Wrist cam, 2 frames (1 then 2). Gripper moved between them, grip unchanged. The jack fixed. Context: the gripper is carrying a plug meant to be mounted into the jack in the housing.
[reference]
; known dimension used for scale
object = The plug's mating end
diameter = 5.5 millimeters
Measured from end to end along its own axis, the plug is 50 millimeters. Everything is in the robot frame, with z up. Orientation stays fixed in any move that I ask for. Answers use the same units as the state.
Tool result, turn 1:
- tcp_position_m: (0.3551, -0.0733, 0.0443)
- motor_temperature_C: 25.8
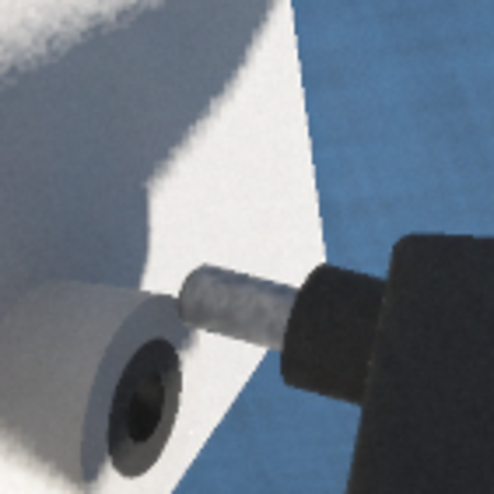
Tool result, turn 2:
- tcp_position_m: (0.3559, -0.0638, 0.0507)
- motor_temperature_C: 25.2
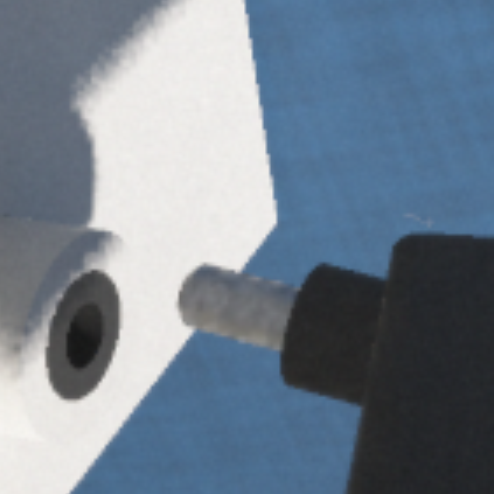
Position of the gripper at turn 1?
(0.3551, -0.0733, 0.0443)
